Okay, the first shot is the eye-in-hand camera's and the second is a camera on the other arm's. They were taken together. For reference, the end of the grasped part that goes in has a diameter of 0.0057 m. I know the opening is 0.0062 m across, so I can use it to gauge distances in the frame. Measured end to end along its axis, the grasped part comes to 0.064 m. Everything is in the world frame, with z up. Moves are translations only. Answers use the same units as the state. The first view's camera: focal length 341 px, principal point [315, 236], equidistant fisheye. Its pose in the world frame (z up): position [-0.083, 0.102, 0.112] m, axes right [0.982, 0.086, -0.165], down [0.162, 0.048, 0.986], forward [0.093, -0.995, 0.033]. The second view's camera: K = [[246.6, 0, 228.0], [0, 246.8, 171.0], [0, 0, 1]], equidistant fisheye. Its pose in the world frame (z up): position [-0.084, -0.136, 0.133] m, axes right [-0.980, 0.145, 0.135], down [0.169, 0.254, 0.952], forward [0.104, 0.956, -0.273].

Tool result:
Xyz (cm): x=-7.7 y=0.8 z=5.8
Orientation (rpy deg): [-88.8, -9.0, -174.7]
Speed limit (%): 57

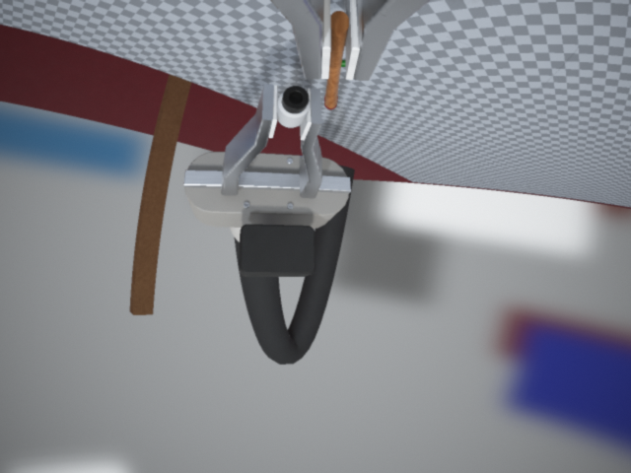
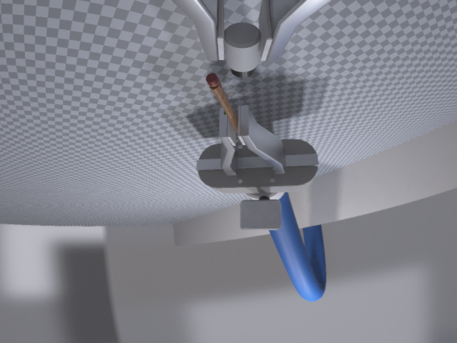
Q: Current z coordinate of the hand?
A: 5.8
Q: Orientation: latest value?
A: [-88.8, -9.0, -174.7]
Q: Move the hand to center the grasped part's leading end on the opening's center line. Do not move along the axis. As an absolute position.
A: x=-9.2 y=0.9 z=5.7
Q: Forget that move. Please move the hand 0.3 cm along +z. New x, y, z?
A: x=-7.7 y=0.8 z=6.1
